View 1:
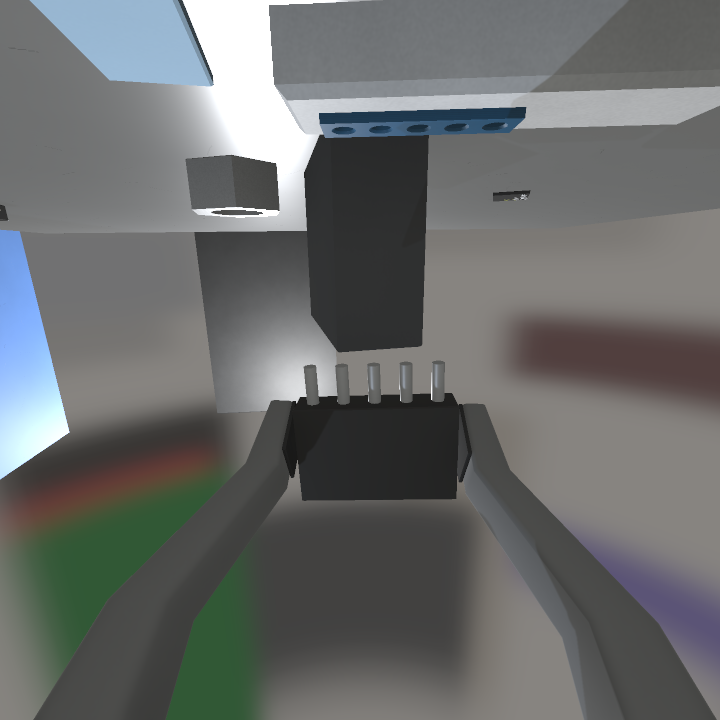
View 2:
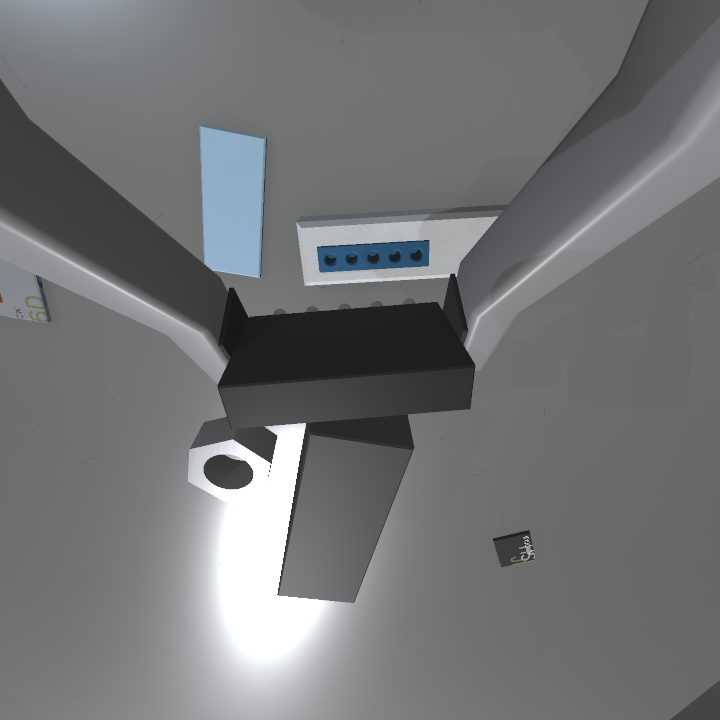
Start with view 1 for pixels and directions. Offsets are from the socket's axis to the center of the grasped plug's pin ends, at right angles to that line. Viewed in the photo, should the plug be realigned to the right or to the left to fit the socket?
Right
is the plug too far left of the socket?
yes
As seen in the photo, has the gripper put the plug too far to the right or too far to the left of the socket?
It has put it too far to the left.
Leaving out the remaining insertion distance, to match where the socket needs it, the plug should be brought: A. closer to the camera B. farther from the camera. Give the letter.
B
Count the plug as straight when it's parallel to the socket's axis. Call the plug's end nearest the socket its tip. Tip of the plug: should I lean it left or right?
Right.
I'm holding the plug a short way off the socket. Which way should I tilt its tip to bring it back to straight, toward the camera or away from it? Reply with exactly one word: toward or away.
away
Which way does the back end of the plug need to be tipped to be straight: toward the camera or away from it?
The back end needs to be tipped toward the camera.
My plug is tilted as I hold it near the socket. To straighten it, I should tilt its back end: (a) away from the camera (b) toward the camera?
b
